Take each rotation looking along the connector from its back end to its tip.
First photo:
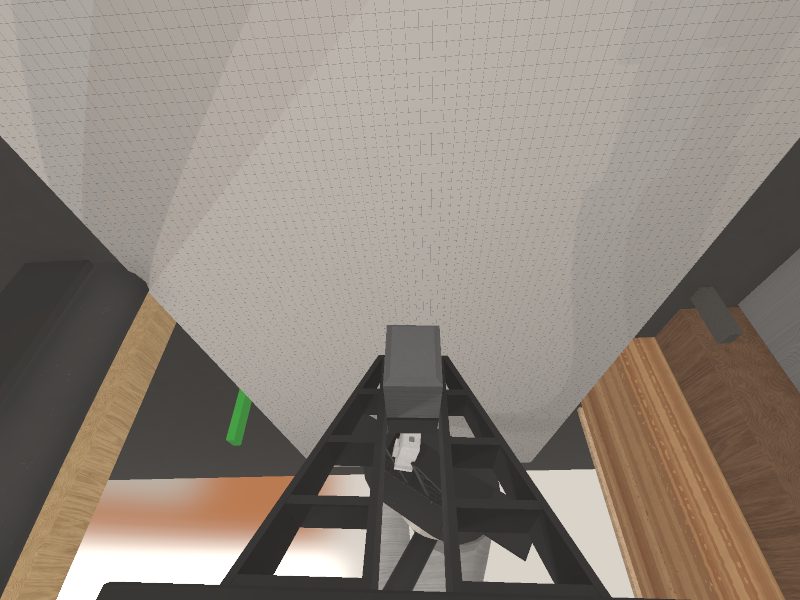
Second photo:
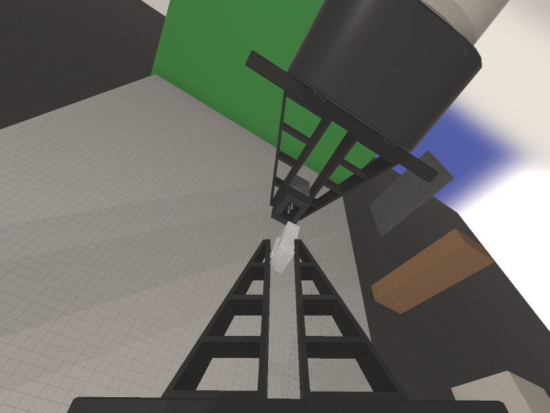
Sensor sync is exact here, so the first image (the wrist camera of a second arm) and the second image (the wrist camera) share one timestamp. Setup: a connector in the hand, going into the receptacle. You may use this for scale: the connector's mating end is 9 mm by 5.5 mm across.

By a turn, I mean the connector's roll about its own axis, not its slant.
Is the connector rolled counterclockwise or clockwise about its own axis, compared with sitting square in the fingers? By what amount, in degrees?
clockwise, 26 degrees

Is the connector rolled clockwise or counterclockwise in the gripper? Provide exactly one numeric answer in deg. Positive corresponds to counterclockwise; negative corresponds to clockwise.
-26
